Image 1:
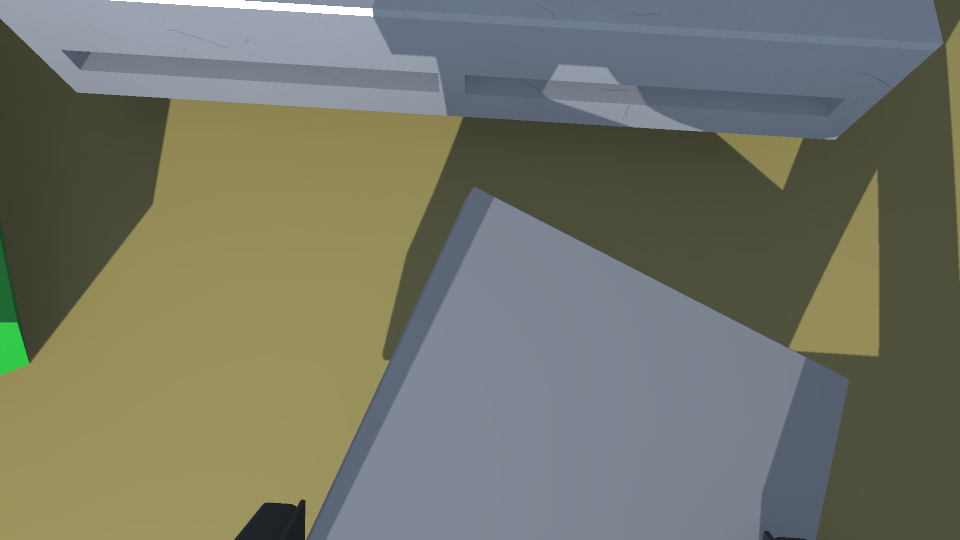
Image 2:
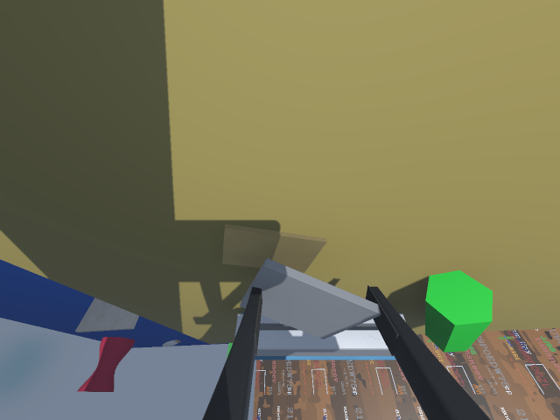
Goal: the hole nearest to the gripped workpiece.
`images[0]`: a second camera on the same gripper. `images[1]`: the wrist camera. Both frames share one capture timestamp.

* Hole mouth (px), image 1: (650, 96)
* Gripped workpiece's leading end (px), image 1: (662, 289)
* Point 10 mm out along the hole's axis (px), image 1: (652, 143)
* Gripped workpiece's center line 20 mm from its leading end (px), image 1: (622, 409)
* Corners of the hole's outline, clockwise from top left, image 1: (464, 74), (846, 98), (827, 116), (464, 94)
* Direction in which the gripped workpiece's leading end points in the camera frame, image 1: [0.39, -0.87, 0.30]
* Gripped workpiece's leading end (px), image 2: (282, 319)
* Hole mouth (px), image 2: (281, 326)
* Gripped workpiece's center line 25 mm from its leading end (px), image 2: (295, 309)
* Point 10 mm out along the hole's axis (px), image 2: (281, 323)
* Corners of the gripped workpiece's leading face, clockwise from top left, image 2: (241, 299), (323, 332), (323, 339), (239, 306)
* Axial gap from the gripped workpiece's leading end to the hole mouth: 38.7 mm
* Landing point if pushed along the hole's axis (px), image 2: (282, 332)
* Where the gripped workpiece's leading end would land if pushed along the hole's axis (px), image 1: (653, 82)

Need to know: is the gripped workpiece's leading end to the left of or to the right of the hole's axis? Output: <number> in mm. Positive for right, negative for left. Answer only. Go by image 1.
0.7

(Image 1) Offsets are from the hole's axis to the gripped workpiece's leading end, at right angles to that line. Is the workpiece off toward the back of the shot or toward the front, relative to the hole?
Toward the front

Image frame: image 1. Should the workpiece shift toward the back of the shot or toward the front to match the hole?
Toward the back

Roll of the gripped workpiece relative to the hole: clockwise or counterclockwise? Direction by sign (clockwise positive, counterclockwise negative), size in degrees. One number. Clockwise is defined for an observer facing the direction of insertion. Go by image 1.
14.5

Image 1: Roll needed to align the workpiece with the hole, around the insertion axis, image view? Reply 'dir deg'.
ccw 14.5

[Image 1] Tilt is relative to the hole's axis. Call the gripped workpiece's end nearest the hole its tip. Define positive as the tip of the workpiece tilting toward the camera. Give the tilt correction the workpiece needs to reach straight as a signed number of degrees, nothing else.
6.1

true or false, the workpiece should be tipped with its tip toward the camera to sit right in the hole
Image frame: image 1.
true

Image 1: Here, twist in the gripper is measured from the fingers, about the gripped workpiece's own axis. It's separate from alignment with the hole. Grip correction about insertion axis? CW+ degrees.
-14.5°

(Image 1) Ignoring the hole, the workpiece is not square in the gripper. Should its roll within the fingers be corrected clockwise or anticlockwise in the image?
Anticlockwise
